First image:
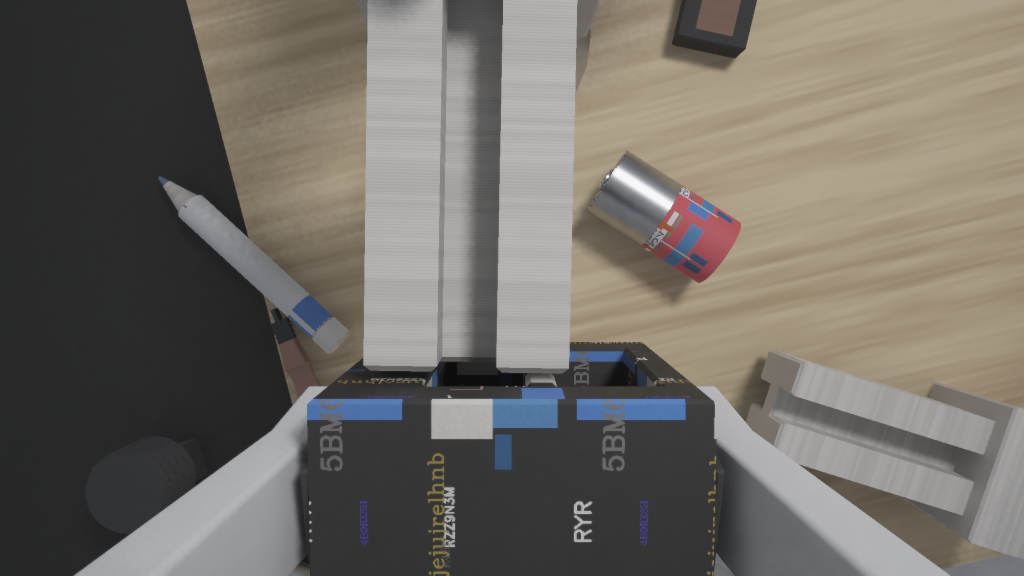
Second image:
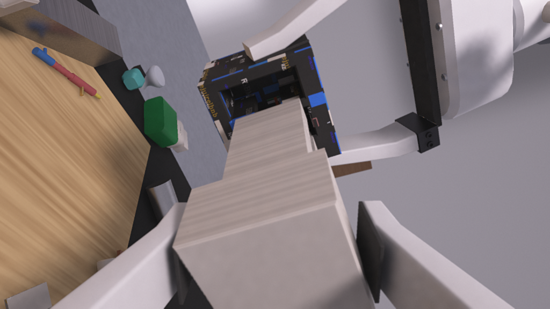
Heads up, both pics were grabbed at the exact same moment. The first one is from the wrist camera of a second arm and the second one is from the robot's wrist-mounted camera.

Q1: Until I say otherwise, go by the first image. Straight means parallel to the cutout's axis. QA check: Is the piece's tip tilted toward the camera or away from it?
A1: The tip is tilted 2° toward the camera.
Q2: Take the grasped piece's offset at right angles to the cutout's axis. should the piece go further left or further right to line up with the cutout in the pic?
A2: further right
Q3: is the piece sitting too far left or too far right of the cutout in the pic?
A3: too far left
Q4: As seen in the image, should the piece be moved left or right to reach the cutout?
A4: Right
